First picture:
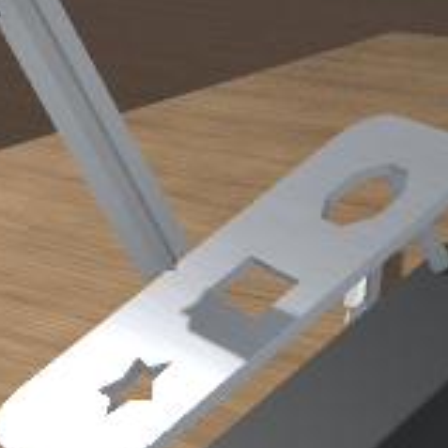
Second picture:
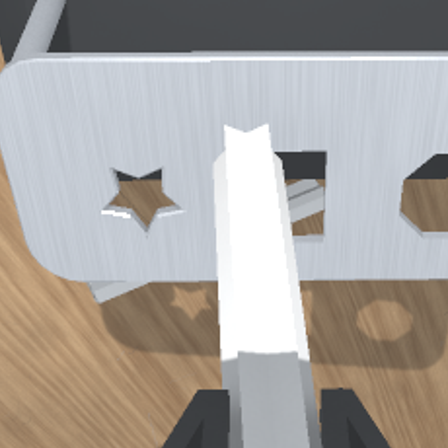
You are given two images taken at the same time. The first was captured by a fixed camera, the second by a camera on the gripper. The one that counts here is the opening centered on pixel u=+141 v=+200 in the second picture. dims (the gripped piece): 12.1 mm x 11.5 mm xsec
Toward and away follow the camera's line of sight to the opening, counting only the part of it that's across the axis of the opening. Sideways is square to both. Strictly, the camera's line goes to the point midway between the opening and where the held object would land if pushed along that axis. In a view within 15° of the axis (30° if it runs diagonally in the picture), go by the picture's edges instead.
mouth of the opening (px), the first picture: [132, 384]
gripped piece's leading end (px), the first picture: [163, 262]
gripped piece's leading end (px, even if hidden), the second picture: [247, 150]
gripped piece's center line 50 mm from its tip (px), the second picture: [264, 340]
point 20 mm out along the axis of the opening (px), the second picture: [130, 262]
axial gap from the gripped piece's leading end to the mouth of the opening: 8.4 mm
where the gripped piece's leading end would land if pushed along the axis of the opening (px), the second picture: [247, 126]
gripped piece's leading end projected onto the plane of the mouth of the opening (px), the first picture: [183, 293]
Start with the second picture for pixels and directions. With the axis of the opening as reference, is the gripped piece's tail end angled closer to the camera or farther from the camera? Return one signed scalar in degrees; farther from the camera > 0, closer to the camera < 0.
-1
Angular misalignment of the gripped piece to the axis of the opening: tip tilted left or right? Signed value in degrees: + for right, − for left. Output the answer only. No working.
-3
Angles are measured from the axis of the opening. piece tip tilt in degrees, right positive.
-3
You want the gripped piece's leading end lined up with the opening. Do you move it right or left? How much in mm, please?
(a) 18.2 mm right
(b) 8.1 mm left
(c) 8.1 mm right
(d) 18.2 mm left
d
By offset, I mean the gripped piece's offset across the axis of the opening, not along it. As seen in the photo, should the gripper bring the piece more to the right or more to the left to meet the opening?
It should bring it more to the left.
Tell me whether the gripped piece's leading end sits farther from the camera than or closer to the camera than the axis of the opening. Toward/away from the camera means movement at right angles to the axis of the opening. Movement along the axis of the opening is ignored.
closer
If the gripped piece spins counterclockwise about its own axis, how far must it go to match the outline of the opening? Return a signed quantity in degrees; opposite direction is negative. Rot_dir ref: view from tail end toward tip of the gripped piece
0
